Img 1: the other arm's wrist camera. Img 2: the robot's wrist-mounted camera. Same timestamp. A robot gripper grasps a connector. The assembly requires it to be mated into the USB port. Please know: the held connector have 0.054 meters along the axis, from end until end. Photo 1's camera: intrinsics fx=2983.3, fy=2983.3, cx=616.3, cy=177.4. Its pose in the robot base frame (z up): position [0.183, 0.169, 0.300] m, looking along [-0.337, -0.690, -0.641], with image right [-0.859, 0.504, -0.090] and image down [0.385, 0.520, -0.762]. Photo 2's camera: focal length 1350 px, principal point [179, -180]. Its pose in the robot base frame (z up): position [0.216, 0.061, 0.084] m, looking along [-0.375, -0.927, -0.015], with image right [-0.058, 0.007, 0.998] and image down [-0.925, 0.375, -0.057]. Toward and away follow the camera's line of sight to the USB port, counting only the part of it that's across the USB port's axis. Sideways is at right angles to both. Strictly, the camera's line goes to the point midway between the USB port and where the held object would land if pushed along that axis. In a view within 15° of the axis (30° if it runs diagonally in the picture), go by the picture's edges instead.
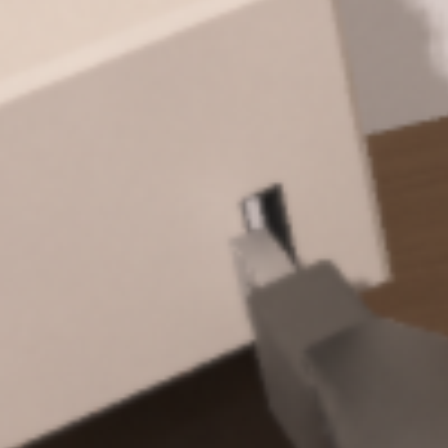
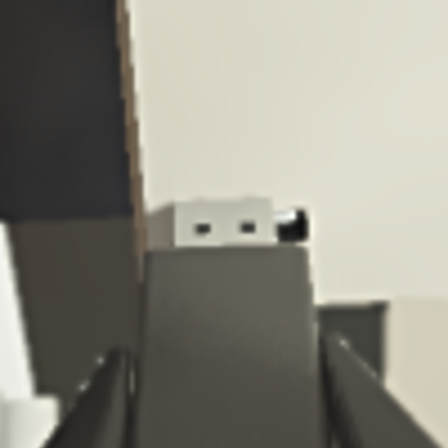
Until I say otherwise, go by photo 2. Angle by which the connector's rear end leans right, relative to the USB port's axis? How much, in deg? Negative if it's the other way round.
-1
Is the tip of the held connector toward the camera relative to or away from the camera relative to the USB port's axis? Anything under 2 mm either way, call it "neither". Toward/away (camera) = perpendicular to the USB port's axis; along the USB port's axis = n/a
toward
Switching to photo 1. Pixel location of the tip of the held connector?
[255, 271]
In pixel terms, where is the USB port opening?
[269, 234]
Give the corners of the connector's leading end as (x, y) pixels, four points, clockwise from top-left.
[227, 239], [264, 223], [282, 302], [245, 318]
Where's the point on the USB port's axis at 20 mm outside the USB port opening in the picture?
[349, 335]
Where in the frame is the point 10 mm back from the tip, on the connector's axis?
[292, 323]
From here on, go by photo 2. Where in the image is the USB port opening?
[256, 228]
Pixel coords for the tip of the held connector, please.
[224, 213]
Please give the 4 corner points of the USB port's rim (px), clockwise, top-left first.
[204, 213], [307, 208], [308, 242], [206, 247]
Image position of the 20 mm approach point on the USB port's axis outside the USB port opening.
[268, 348]
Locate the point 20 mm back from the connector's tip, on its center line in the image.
[227, 330]
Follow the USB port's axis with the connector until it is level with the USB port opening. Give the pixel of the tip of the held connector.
[224, 212]
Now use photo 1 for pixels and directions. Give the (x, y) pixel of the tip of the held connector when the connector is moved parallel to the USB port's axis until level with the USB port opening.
[253, 269]
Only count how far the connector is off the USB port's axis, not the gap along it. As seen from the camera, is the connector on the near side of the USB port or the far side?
far
